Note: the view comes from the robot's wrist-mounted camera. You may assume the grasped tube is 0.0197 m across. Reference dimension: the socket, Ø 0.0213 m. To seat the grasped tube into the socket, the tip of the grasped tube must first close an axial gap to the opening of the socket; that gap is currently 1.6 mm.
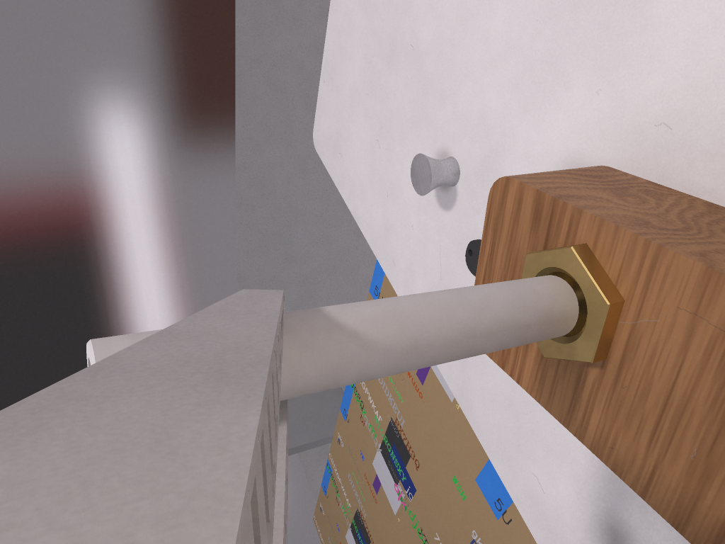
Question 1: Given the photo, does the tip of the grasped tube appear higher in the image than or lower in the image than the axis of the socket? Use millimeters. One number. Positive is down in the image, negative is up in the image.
0
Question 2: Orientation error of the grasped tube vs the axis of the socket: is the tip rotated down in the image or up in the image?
Down
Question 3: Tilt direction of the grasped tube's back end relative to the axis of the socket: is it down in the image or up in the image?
Up
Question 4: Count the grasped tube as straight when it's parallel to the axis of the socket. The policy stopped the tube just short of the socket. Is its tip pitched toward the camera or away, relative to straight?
Its tip is pitched away from the camera.
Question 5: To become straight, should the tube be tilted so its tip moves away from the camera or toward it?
It should be tilted so its tip moves toward the camera.
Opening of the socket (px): [556, 305]
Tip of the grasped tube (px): [552, 306]
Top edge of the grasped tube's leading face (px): [544, 276]
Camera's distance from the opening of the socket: 18.1 cm
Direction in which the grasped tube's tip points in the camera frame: [0.85, -0.10, 0.51]
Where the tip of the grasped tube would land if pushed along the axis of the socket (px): [556, 305]
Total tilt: 9°
